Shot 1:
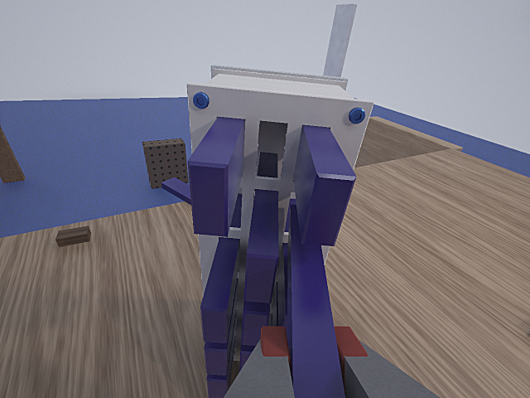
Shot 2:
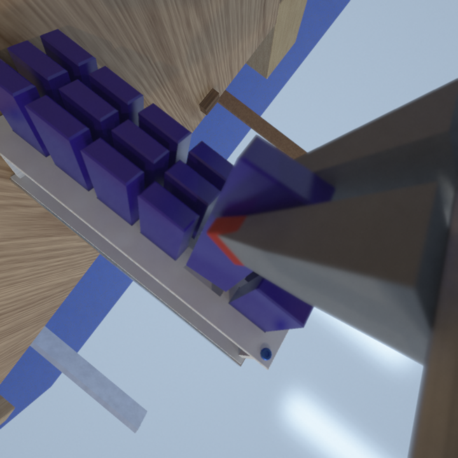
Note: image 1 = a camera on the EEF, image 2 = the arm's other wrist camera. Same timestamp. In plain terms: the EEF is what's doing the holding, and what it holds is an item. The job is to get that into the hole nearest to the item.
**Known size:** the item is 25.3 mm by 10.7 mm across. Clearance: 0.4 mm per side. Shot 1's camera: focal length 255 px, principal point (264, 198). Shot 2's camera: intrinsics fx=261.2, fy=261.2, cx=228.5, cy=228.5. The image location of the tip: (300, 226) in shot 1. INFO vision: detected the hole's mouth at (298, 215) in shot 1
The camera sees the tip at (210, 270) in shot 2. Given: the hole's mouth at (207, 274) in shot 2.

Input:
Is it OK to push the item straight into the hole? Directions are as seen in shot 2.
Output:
No. Turn the item 5° clockwise, as seen from its rear end. Then guide it straight in.
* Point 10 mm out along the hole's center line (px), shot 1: (300, 228)
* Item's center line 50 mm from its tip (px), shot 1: (307, 330)
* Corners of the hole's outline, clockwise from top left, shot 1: (290, 192), (315, 194), (305, 236), (283, 234)
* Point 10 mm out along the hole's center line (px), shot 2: (211, 269)
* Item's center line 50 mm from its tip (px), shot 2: (240, 233)
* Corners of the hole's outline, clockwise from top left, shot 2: (196, 252), (231, 280), (220, 296), (183, 267)
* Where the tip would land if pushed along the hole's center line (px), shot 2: (207, 274)
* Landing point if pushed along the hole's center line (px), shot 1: (299, 215)
